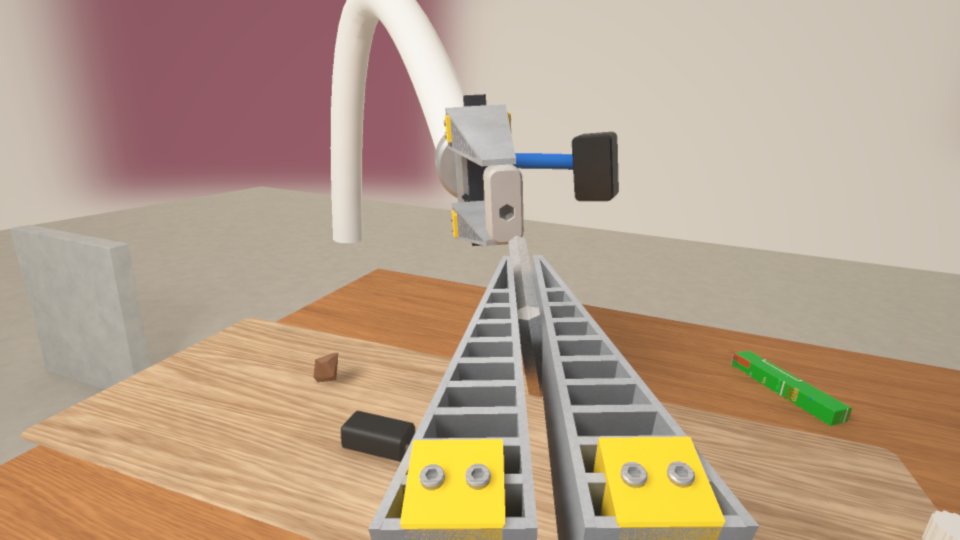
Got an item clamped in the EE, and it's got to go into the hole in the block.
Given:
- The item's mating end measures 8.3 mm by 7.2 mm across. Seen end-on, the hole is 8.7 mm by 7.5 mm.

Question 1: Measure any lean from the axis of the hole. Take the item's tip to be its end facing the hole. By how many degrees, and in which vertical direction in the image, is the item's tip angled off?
4° up
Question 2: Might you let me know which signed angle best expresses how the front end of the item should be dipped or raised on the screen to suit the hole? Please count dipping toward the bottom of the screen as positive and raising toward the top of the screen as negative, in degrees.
+4°
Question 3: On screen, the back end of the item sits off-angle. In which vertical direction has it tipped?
Down
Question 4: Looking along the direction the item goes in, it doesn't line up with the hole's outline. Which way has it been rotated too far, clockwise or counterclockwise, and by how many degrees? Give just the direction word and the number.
counterclockwise 8
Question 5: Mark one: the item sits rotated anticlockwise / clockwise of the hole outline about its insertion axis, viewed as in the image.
anticlockwise
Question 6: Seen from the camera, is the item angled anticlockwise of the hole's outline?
Yes
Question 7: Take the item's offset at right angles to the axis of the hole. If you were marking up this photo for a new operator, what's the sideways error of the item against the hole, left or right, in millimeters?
Left, 3.1 mm
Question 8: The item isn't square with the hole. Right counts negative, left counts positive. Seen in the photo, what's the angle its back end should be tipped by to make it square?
-8°
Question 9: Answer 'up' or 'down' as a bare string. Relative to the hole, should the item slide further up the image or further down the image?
up
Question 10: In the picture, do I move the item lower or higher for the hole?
Move it higher in the picture.
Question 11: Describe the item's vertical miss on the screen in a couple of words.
Too far down
